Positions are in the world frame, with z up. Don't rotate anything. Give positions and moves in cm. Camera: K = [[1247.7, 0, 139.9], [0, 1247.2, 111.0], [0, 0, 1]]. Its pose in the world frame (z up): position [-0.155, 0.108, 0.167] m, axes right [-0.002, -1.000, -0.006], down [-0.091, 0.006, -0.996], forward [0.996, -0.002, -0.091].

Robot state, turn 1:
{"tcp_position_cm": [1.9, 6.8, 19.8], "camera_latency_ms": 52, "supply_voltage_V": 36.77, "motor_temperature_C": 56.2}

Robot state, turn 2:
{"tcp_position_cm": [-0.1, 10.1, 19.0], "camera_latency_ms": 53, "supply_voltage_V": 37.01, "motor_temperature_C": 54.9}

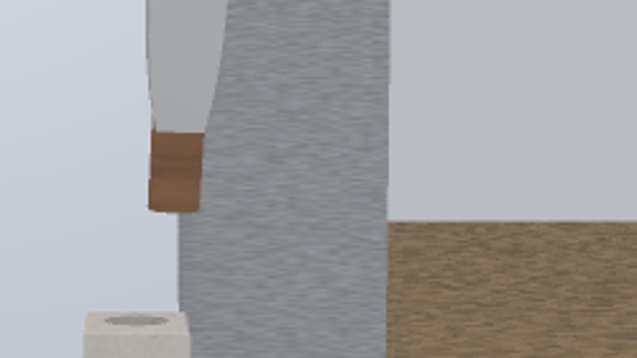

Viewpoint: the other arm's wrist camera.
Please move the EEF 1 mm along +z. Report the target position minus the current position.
[0.0, 0.0, 0.1]

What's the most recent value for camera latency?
53 ms

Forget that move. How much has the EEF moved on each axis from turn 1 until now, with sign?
[-2.0, 3.3, -0.8]

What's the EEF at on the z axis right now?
19.0

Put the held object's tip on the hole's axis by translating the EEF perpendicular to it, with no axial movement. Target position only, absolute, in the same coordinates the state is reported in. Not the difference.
[-1.7, 10.6, 18.9]
